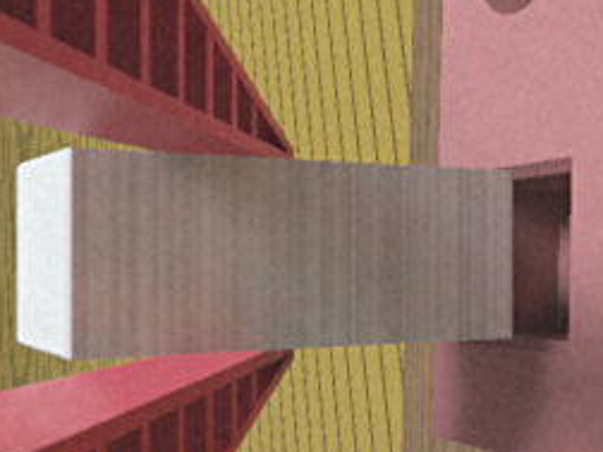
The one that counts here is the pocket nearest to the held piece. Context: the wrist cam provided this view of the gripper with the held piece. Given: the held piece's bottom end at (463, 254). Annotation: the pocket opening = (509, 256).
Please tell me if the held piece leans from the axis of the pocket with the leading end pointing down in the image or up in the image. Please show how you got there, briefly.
Leading end at (463, 254)
50 mm back along its center line: (183, 254)
If it were straight, that would be at (177, 239)
The difference has a component of 14.2 px down in the image
At about 6.92 px/mm, that's 14.2 / 6.92 = 2.1 mm
Its rear end leans asin(2.1 / 50) = 2° that way, so its leading end points up in the image
=> up

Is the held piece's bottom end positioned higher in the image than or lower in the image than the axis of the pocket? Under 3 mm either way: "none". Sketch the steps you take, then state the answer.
Leading end at (463, 254), pocket at (509, 256)
Gap along the axis ≈ 8.8 mm
Pushed straight in, it lands at (506, 256)
Its miss has a component of 0.6 px up in the image
Scale that way ≈ 5.85 px/mm
Offset = 0.6 / 5.85 = 0.1 mm
=> none

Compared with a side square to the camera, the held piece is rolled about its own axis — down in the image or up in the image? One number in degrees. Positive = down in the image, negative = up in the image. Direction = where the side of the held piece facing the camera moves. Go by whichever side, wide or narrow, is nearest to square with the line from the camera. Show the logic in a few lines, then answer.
Across its leading end, its midline runs from (463, 328) to (463, 179)
Square to the camera, that would run from (463, 328) to (463, 179)
So it's rolled about 0°
=> 0

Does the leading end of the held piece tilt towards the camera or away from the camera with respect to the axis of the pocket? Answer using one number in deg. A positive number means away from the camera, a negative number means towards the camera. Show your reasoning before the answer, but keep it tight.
If it were straight, the held piece would be seen about 56° from end-on
It's seen about 53° from end-on
Its rear end leans 56 - 53 = 3° towards the camera, so its leading end points away from the camera
=> 3
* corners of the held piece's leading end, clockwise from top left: (421, 183), (512, 174), (512, 334), (421, 324)
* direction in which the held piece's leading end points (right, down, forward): [0.87, 0.00, 0.49]
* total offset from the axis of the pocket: 1.0 mm
